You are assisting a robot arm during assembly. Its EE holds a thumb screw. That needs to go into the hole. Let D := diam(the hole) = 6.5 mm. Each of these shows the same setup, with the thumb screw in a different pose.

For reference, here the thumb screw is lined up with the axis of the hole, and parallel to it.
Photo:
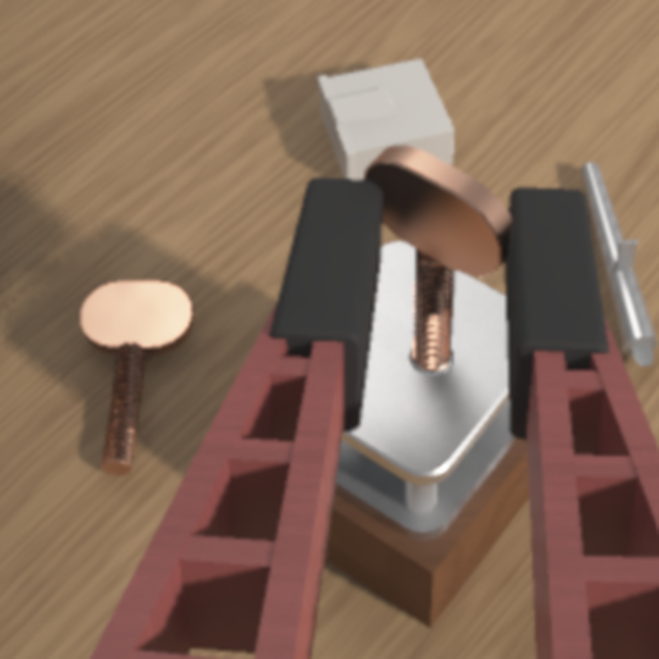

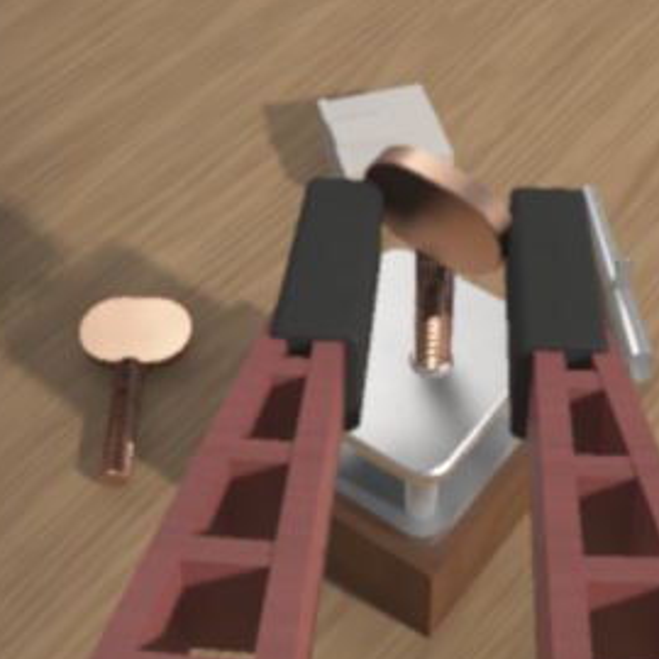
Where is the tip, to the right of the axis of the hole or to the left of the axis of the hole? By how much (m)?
0.0000 m
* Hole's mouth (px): [431, 360]
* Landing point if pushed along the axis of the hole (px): [431, 360]
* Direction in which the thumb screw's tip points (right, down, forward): [-0.02, 0.67, 0.74]

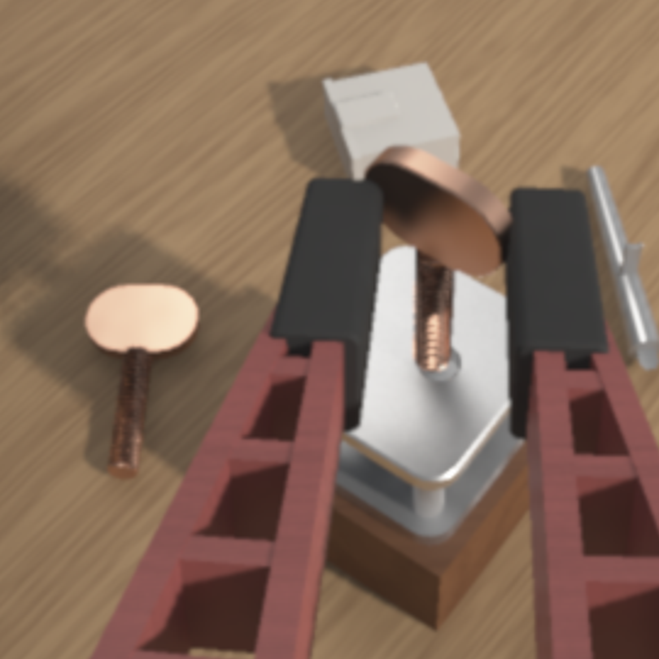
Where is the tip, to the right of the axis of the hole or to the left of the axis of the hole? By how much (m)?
Left, 0.0012 m
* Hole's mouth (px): [439, 362]
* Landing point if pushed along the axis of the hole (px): [431, 359]
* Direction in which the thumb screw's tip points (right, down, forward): [-0.02, 0.67, 0.74]

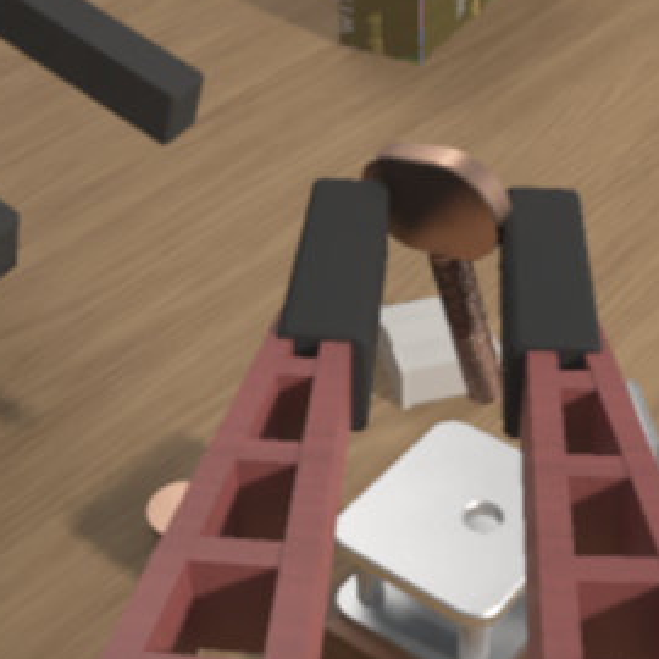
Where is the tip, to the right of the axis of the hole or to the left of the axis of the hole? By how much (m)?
Left, 0.0001 m
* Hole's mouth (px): [483, 516]
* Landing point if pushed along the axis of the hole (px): [482, 523]
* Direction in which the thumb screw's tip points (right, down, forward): [0.23, 0.83, 0.50]
